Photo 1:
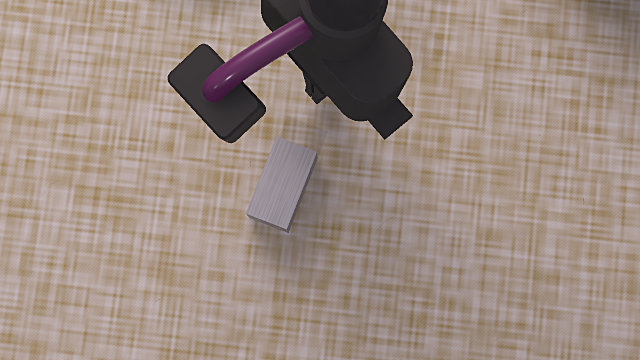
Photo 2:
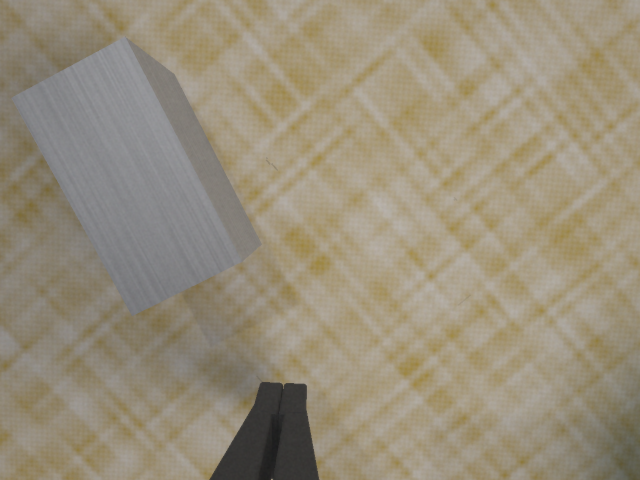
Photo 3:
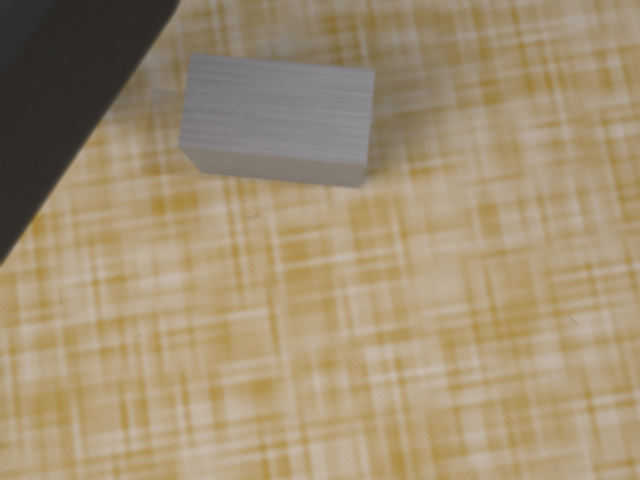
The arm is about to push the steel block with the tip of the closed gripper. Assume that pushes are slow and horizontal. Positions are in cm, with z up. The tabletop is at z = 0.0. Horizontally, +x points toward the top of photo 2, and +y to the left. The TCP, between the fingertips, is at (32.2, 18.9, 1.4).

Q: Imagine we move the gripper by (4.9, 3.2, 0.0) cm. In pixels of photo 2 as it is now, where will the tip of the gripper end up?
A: (171, 254)

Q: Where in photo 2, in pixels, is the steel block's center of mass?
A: (155, 182)

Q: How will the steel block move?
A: It slides, and turns clockwise by about 15° (seen from above).
